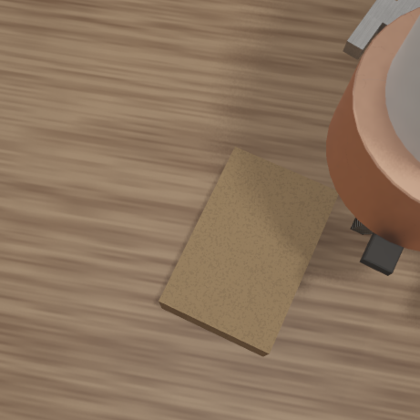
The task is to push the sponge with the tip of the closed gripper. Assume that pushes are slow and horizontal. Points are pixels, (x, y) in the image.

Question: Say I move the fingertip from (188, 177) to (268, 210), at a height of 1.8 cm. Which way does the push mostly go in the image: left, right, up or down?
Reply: right

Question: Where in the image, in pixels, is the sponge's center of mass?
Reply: (249, 251)

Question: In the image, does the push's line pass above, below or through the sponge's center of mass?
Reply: Above it

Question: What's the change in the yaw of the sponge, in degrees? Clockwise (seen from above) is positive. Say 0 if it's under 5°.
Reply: 26
